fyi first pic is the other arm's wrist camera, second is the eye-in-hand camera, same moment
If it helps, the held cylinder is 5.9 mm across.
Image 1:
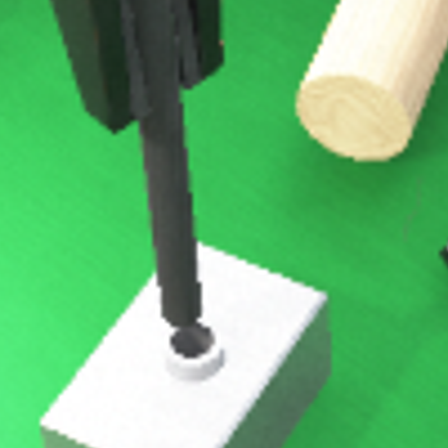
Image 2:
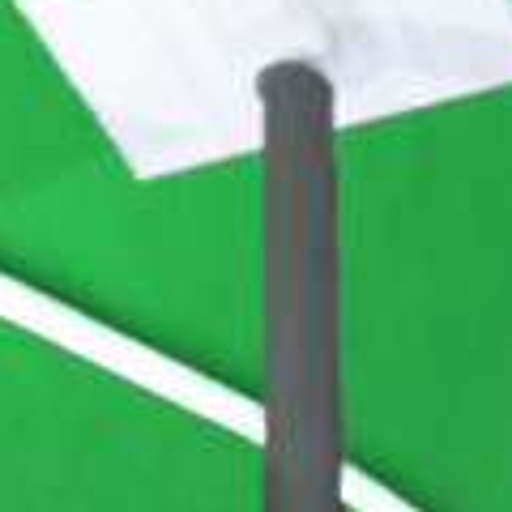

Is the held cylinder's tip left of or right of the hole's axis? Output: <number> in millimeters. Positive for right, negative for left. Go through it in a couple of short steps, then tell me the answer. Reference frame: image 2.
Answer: Leading end at (298, 93), hole at (290, 86)
Gap along the axis ≈ 3.4 mm
Pushed straight in, it lands at (297, 63)
Its miss has a component of 7.4 px right
Scale that way ≈ 12.06 px/mm
Offset = 7.4 / 12.06 = 0.6 mm
Answer: +0.6
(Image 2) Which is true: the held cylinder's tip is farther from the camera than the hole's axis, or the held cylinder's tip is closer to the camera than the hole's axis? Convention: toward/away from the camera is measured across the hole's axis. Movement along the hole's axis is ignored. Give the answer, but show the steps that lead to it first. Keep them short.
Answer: Image 2: leading end at (298, 93), hole at (290, 86)
Image 1: leading end at (182, 311), hole at (192, 340)
Let g be the gap along the axis, d the offset away from image 2's camera, and s the offset to the right in image 2
s ≈ 0.6 mm
In image 2 it looks 0.6 mm out along the axis: 0.73 g + 0.68 d = 0.6
In image 1 it looks 4.1 mm out along the axis: 0.63 g - 0.65 d + 0.43 s = 4.1
Solving: g = 3.3 mm, d = -2.7 mm
Answer: Closer
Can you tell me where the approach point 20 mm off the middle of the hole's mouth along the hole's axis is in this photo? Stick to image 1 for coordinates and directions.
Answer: (182, 245)
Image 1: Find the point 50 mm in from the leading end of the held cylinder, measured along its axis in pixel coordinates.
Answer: (153, 53)
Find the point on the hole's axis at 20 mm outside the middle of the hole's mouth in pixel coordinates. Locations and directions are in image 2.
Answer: (292, 275)
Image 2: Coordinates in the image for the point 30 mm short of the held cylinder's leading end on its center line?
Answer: (301, 397)
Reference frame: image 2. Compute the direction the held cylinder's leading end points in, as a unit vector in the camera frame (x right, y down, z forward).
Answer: [-0.01, -0.82, 0.57]
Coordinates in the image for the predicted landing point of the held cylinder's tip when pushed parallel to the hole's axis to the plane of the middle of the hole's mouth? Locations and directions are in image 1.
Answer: (183, 326)
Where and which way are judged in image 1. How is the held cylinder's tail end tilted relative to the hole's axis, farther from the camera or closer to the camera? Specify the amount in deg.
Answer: 0 degrees
